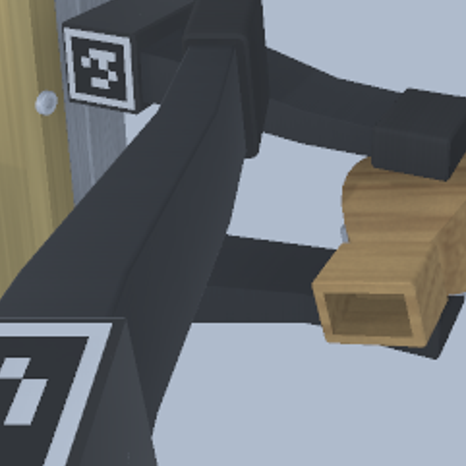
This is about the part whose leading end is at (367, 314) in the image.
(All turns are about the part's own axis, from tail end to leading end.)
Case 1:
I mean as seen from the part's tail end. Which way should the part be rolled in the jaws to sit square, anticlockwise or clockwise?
Anticlockwise
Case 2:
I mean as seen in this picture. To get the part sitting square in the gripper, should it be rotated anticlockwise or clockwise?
Clockwise
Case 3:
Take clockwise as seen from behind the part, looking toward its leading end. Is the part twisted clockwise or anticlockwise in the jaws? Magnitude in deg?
14° clockwise
